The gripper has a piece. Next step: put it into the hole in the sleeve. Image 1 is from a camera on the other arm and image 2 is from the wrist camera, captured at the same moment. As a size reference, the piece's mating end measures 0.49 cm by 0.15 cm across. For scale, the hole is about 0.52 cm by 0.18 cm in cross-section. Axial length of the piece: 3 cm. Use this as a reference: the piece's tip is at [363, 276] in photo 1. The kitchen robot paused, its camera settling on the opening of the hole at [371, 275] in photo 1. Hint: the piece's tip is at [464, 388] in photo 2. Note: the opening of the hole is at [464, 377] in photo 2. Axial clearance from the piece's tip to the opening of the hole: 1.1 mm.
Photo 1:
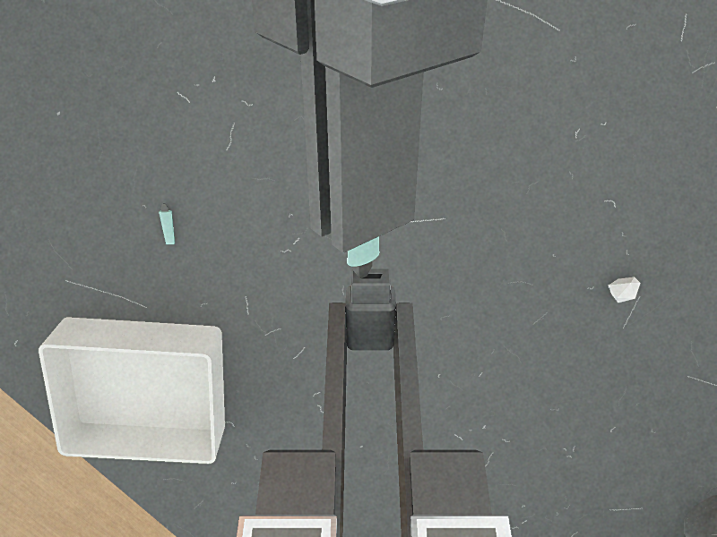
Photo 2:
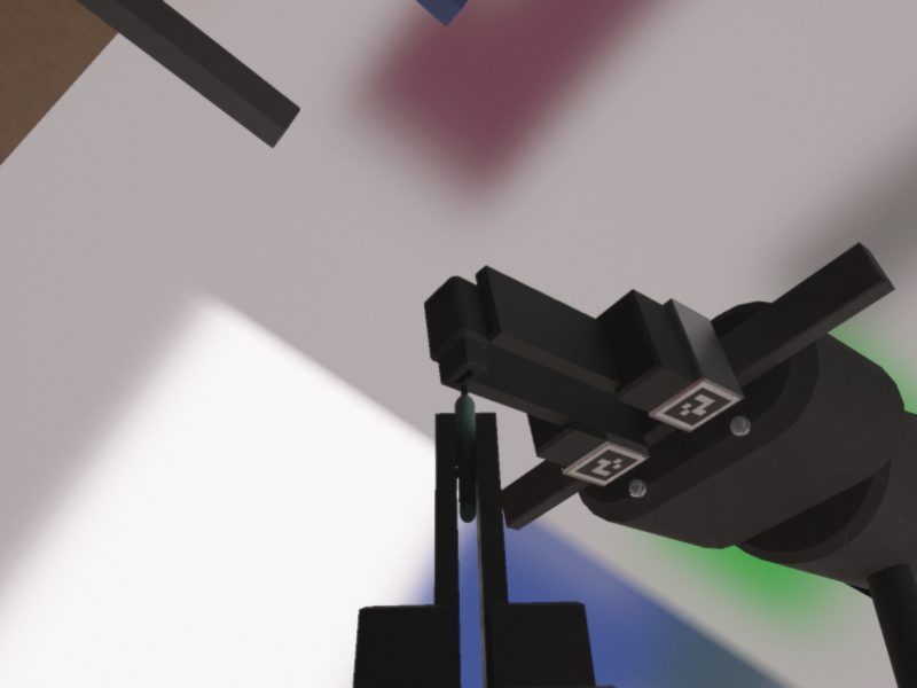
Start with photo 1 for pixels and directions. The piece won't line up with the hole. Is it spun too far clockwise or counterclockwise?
It's spun 39° too far counterclockwise.
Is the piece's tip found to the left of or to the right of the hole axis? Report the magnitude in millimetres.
left, 2 mm
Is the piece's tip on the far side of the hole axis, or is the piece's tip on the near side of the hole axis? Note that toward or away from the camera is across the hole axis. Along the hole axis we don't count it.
near side
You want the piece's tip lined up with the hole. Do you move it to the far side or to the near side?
far side
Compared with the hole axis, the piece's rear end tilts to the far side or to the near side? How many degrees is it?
far side, 7°
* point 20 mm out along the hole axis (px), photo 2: [477, 461]
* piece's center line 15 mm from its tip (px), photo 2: [465, 447]
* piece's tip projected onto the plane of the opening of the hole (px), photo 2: [463, 384]
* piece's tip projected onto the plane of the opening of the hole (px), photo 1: [363, 279]
